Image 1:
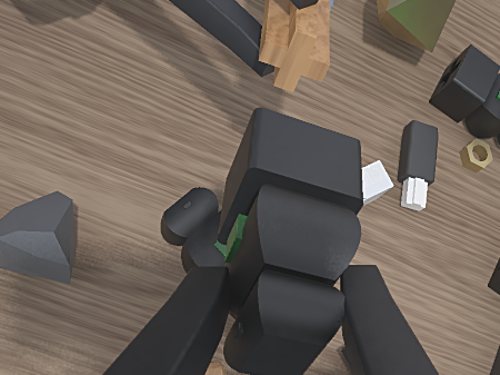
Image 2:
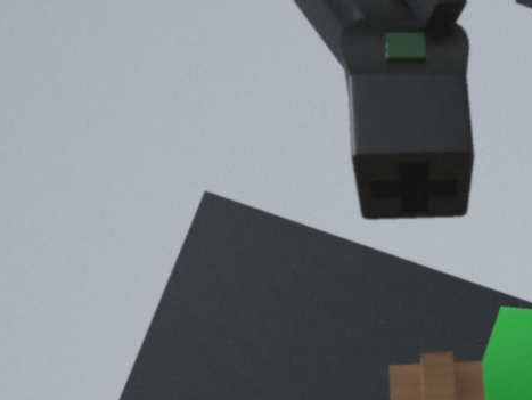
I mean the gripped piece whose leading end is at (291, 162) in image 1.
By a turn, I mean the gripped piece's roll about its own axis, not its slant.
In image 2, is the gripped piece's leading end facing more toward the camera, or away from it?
toward

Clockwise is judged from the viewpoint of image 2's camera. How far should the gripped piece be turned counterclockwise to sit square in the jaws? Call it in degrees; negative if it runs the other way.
-23

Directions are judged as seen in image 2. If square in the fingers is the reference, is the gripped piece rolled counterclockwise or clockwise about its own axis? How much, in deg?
counterclockwise, 23 deg

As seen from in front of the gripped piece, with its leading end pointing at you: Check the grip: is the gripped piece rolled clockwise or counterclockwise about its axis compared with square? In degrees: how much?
counterclockwise, 23 deg
